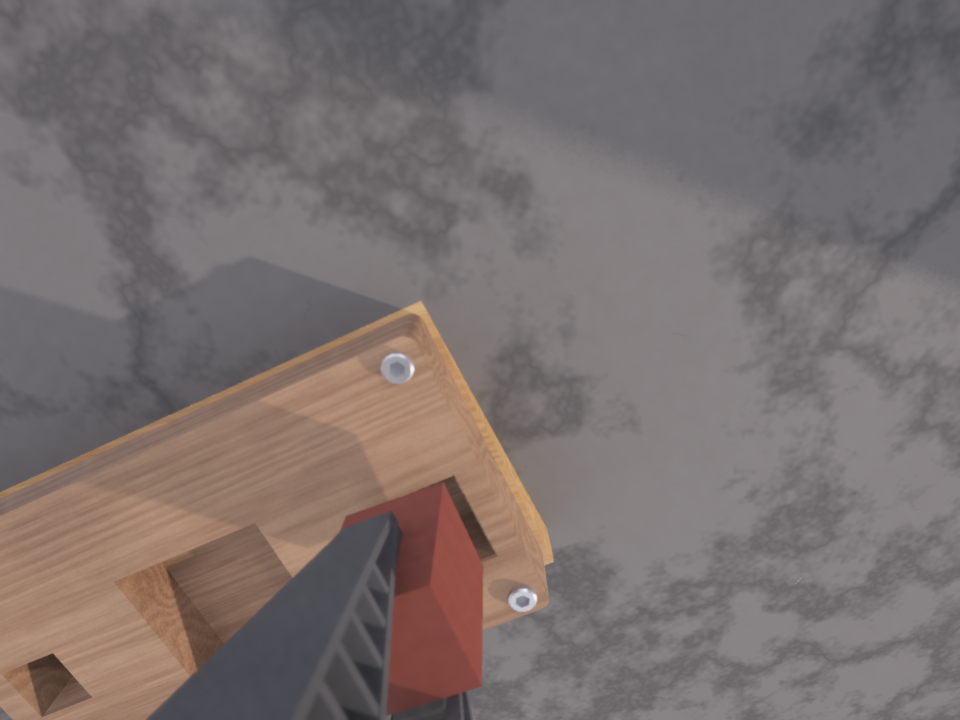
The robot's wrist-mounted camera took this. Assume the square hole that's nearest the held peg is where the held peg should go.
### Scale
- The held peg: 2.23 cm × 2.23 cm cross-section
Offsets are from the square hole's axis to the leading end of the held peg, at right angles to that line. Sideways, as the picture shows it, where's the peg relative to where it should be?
Too far left
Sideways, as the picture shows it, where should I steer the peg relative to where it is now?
Further right
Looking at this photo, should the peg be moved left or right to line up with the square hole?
It should be moved right.
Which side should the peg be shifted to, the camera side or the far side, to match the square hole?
The far side, 3 mm.
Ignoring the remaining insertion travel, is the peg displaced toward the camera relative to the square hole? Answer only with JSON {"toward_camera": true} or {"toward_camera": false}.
{"toward_camera": true}
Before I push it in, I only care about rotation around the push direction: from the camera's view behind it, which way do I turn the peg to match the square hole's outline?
Counterclockwise
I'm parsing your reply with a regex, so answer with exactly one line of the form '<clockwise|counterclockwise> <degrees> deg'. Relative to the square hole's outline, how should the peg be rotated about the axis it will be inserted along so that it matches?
counterclockwise 3 deg
